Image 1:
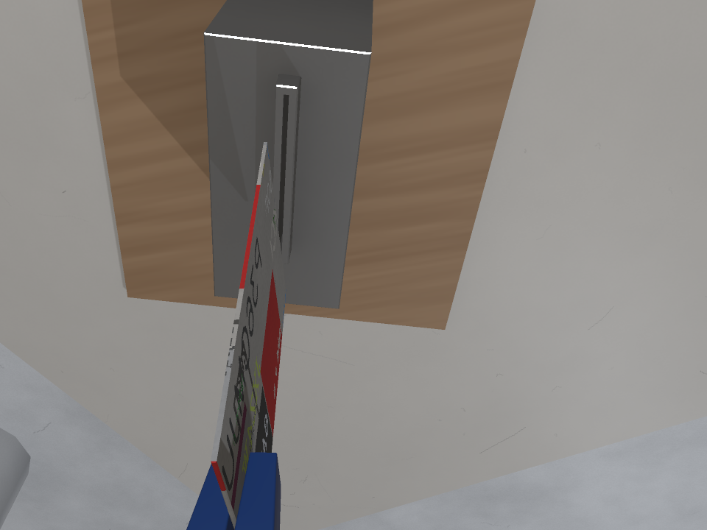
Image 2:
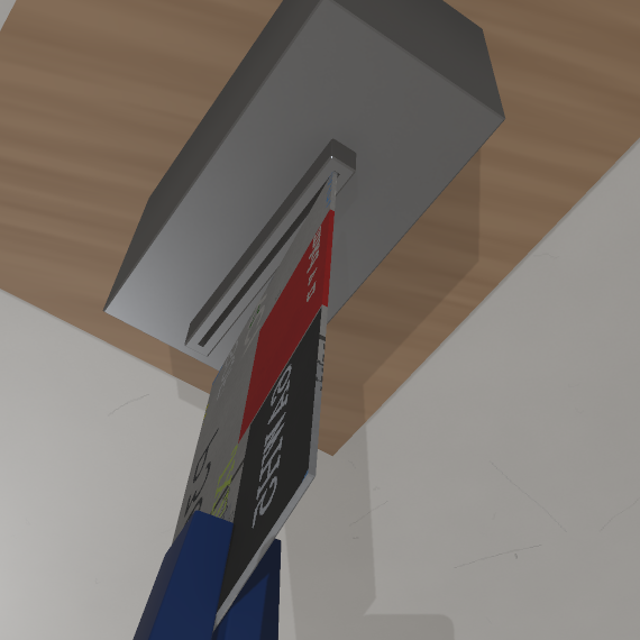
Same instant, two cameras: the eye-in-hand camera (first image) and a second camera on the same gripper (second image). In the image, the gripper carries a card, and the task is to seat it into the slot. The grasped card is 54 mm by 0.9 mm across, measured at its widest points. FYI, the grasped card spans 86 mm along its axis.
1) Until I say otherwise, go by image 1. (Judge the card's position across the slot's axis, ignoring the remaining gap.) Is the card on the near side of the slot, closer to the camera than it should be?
No
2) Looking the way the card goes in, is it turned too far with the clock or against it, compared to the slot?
Against it
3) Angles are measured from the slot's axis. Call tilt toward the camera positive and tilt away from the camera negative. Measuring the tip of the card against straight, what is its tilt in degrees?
+5°
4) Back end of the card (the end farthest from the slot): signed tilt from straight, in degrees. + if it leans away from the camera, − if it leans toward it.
5°
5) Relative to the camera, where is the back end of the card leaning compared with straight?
Away from the camera
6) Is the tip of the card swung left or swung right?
It's swung left.
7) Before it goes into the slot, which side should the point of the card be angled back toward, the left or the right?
It should be angled back toward the right.
